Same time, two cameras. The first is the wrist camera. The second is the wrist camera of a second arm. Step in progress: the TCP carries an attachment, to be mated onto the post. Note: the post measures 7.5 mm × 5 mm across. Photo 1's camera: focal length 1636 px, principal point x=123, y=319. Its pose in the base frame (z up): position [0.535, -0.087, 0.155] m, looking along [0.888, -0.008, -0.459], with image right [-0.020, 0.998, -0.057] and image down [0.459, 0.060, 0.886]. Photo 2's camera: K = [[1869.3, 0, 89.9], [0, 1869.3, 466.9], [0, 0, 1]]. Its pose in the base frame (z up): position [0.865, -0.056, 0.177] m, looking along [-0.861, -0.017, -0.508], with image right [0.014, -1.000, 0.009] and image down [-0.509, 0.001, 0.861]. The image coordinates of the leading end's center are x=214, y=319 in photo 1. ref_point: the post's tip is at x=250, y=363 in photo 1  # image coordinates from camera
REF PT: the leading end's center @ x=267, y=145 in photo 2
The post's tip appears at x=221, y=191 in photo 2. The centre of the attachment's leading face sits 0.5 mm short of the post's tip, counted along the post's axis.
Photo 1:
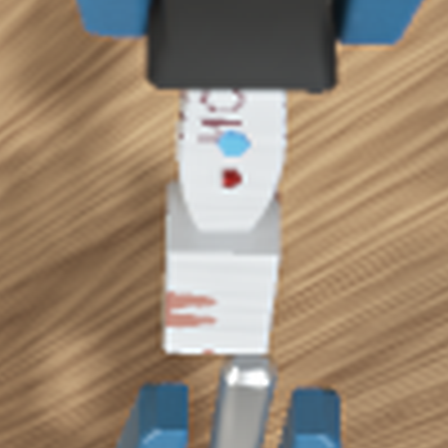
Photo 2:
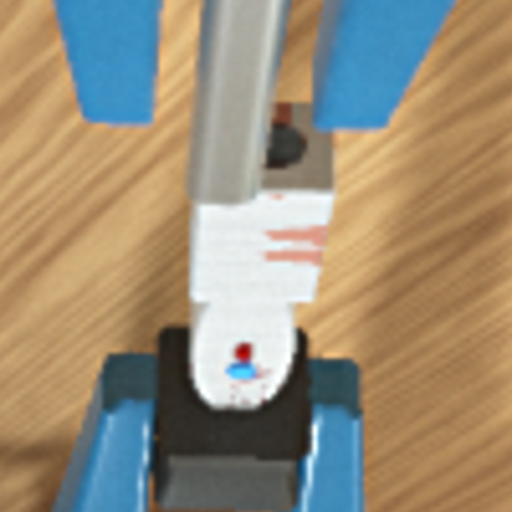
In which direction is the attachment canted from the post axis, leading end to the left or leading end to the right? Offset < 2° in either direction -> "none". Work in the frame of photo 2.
none

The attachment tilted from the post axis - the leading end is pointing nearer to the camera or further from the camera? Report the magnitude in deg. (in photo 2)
3° nearer

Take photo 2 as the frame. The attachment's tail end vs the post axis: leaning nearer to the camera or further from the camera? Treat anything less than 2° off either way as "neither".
Further

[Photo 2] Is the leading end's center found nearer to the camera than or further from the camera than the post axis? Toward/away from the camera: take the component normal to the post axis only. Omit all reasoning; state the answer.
Further

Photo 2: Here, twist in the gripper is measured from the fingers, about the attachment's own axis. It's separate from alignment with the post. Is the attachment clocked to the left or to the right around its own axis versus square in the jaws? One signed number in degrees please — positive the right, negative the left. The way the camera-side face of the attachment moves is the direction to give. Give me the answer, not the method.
0

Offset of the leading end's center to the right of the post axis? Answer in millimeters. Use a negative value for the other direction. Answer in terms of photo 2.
+4

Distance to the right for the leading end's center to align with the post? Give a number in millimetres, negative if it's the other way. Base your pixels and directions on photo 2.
-4
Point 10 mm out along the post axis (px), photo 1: x=257, y=322
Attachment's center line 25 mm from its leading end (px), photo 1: x=225, y=200
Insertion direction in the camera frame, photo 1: [-0.02, 0.52, 0.85]
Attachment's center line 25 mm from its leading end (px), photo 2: x=249, y=273
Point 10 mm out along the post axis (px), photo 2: x=213, y=249
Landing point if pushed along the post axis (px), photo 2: x=267, y=142
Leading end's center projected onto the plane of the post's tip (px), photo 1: x=214, y=321

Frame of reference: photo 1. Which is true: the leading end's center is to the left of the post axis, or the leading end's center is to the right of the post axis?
Left

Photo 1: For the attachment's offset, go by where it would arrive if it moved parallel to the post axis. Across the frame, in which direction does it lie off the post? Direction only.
left
